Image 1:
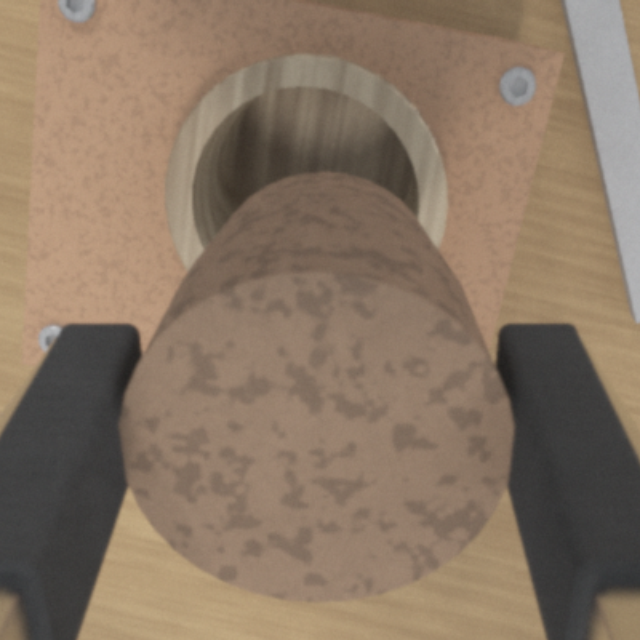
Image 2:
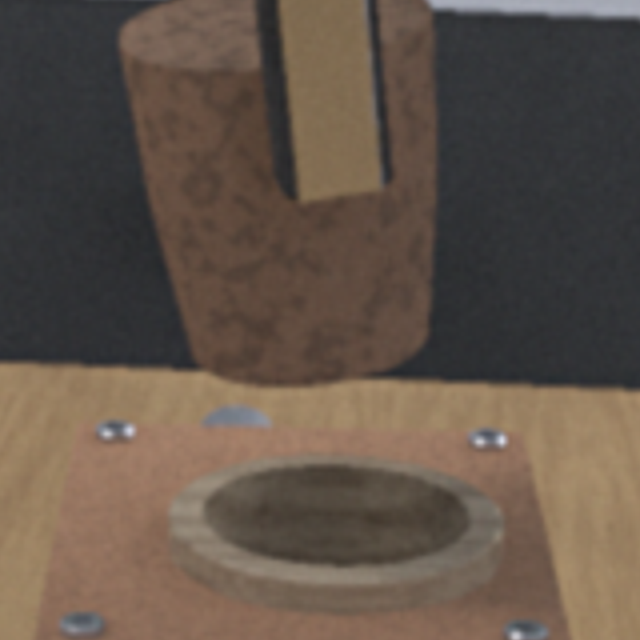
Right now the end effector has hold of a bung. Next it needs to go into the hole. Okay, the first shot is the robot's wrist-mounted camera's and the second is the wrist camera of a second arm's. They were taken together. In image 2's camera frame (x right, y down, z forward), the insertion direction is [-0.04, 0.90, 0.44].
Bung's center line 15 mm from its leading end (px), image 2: (297, 219)
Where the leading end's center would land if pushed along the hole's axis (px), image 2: (305, 528)
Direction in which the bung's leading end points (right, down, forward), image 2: [0.09, 0.86, 0.50]
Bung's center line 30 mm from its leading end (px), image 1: (319, 407)
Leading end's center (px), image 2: (310, 339)
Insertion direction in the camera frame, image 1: [0.04, -0.37, 0.93]
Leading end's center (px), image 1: (324, 282)
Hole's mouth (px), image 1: (305, 205)
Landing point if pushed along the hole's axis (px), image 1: (334, 237)
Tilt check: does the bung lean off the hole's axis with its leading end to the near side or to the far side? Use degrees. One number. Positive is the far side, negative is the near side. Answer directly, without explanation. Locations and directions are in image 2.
4
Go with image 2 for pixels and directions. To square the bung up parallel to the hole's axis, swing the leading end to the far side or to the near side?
Near side
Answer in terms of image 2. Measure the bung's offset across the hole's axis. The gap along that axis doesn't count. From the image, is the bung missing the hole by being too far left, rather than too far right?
Yes
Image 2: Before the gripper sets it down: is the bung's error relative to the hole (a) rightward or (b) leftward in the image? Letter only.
b
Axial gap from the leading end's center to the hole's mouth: 24.2 mm
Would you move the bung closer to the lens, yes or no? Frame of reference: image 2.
No
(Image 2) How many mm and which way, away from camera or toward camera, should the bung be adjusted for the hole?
5.2 mm away from the camera.
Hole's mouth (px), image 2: (336, 513)
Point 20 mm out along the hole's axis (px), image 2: (341, 360)
